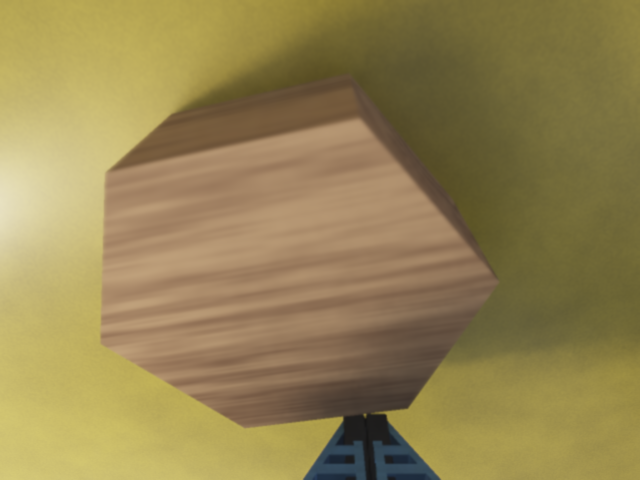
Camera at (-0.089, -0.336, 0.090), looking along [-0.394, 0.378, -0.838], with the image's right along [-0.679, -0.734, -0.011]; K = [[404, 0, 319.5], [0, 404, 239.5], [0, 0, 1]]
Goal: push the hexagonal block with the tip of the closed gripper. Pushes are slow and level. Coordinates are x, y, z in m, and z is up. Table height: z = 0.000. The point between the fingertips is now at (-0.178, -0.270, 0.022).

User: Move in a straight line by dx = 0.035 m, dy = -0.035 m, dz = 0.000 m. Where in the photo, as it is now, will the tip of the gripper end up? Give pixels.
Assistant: (387, 299)

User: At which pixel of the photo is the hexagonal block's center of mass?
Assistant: (292, 265)

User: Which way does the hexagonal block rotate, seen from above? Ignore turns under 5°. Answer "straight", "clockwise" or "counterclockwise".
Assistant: counterclockwise
